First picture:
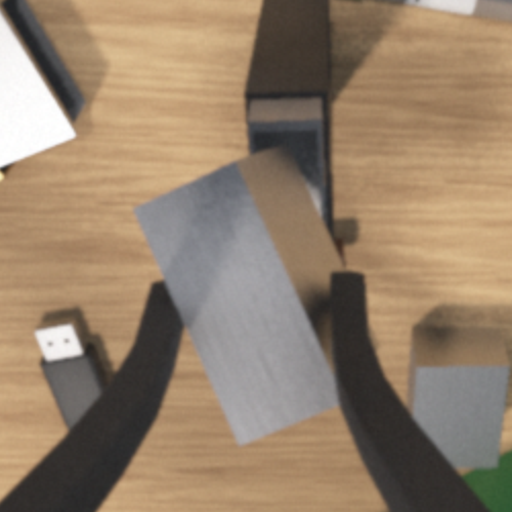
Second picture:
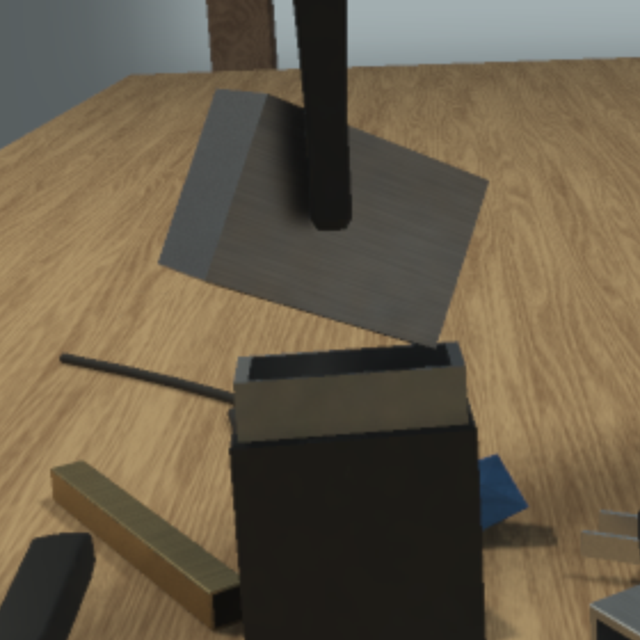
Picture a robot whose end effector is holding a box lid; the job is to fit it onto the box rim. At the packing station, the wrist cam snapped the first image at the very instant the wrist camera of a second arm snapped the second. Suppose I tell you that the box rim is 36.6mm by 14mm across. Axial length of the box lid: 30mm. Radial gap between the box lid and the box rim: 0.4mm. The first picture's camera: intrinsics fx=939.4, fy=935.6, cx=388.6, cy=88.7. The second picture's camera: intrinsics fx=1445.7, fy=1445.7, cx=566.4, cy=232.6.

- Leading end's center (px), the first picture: [289, 263]
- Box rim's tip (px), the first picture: [289, 204]
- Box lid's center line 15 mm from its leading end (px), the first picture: [265, 282]
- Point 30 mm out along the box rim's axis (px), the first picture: [283, 295]
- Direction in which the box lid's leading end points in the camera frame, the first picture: [0.18, -0.04, 0.98]
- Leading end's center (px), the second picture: [298, 308]
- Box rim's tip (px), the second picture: [350, 361]
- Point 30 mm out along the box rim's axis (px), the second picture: [339, 181]
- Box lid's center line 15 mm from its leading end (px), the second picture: [327, 219]
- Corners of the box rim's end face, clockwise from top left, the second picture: [238, 356], [457, 341], [465, 366], [233, 383]
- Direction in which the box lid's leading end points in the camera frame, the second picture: [-0.30, 0.95, -0.08]
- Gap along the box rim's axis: 9.5 mm
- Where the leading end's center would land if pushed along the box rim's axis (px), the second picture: [302, 364]
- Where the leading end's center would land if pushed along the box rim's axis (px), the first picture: [290, 236]
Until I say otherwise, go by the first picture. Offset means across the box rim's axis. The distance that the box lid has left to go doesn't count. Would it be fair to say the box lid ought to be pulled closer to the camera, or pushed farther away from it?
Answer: pulled
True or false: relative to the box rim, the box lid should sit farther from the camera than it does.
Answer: False
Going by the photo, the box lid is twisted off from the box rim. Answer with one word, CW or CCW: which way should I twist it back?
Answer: CW
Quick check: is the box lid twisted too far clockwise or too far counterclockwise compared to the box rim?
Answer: counterclockwise
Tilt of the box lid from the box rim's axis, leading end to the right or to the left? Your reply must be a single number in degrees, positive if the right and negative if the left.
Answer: +16
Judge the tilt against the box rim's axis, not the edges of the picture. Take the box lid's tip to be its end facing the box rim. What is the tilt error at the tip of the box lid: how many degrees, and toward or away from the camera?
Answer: 21° away from the camera
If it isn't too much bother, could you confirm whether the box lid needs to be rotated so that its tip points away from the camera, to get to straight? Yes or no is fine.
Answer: No
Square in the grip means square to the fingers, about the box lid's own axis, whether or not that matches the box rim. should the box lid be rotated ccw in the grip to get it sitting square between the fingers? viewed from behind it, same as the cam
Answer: no
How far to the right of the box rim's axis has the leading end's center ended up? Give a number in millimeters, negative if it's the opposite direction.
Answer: +0.7
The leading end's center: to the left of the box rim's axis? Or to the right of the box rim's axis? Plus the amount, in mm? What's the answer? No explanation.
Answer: 0.7 mm right
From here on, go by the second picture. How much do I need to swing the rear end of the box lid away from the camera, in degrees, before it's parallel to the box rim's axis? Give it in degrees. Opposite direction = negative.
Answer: -14
